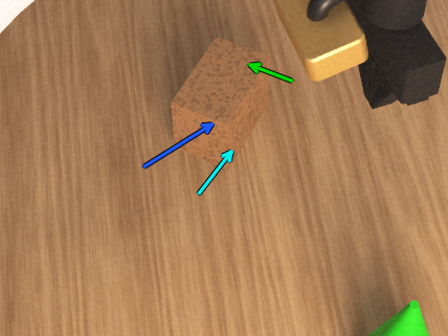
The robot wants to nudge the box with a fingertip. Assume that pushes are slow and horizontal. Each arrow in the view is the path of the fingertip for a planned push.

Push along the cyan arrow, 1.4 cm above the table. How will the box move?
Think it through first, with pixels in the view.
The push goes from (199, 193) to (231, 151).
In the view, it goes mostly up.
The center of mass is at (222, 102). Projected to the push's height, it's at (222, 115).
The push's line passes right of the center of mass.
Pushing up, right of the center of mass, turns it counterclockwise.
Answer: It slides, and turns counterclockwise by about 10° (seen from above).
